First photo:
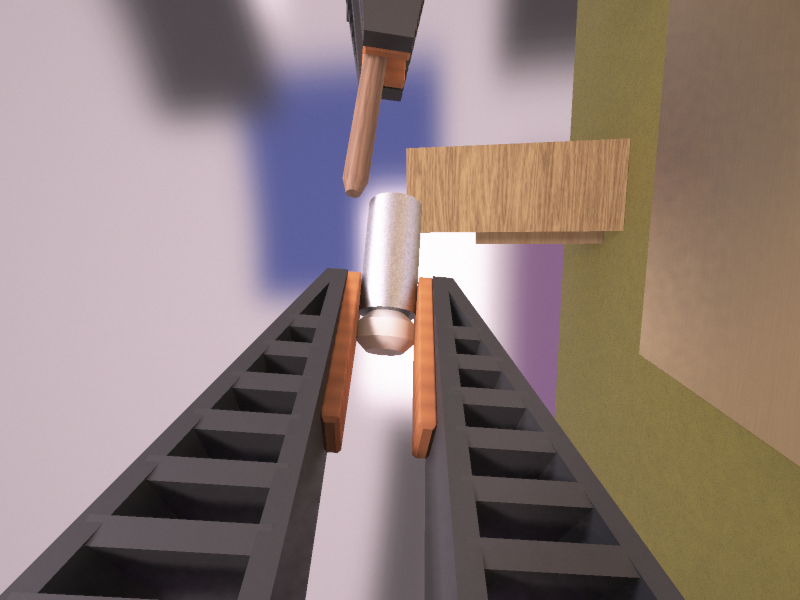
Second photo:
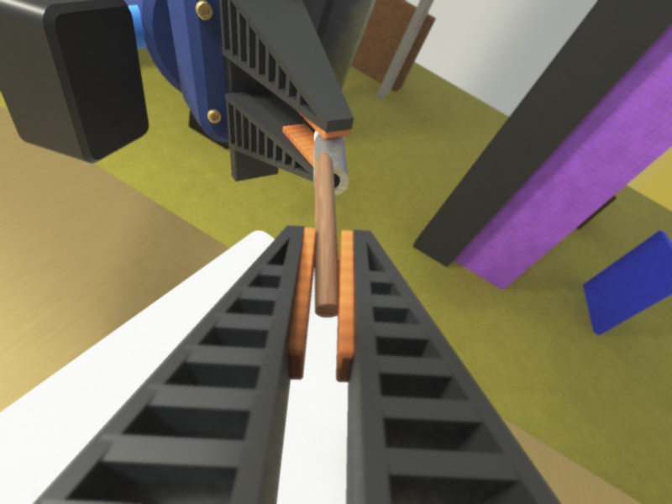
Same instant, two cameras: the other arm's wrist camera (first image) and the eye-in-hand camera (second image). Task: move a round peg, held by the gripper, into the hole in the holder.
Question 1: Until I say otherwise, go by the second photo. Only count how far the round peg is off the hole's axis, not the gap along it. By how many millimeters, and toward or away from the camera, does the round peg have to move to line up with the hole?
7.1 mm away from the camera.

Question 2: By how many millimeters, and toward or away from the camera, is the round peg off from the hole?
7.1 mm toward the camera.

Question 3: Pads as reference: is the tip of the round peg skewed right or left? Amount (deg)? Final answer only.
left, 4°

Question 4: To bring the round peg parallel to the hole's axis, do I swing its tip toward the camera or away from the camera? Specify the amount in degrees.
away, 3°

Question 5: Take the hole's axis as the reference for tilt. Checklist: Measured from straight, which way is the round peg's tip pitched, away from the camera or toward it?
The tip is pitched 3° toward the camera.

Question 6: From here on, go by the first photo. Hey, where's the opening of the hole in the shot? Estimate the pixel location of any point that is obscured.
[395, 206]

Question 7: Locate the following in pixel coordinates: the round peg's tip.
[353, 193]

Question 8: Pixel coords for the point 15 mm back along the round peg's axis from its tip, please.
[366, 115]

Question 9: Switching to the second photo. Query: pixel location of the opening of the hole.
[331, 182]

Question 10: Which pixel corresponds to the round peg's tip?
[323, 156]

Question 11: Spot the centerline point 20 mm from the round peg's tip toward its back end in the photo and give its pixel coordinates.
[325, 215]

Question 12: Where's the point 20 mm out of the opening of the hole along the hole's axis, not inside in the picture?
[333, 238]

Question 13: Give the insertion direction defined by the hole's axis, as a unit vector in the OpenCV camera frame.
[-0.04, -0.73, 0.68]

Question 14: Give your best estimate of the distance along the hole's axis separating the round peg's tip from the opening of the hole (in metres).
0.0002 m

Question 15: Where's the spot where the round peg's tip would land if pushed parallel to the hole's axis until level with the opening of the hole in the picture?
[323, 156]

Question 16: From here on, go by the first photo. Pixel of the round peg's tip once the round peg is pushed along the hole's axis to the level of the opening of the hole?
[353, 194]
